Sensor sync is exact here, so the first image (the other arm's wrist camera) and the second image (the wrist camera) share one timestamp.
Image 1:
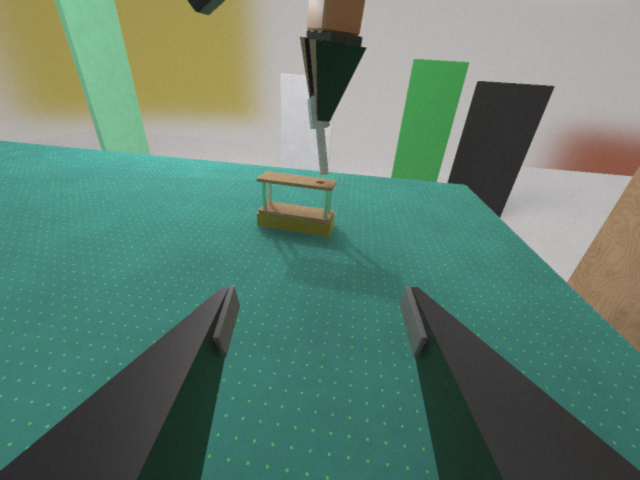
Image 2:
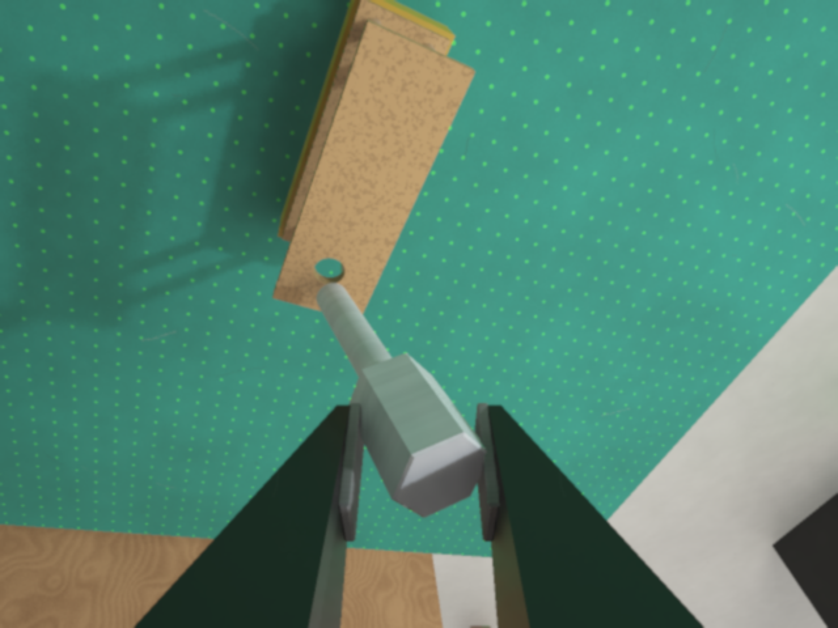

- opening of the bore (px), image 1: [320, 182]
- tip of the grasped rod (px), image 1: [324, 174]
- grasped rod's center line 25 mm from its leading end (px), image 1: [322, 150]
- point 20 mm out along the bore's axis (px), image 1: [321, 163]
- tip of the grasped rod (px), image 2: [331, 297]
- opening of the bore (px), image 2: [329, 271]
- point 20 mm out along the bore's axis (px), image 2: [328, 311]
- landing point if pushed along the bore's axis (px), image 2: [331, 281]
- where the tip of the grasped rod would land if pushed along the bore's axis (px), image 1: [324, 182]

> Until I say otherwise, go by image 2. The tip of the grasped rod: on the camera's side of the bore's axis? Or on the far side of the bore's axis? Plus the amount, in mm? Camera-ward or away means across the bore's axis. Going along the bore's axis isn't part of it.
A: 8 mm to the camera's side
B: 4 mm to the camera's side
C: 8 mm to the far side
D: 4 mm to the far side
D

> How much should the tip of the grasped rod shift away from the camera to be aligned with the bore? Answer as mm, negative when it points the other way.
-4

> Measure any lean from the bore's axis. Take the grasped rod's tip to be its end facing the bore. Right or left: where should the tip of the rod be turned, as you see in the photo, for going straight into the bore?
right

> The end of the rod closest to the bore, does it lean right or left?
It leans left.

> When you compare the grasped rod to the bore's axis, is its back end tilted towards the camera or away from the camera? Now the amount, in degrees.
8 deg towards

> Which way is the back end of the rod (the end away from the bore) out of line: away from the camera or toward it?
Toward it
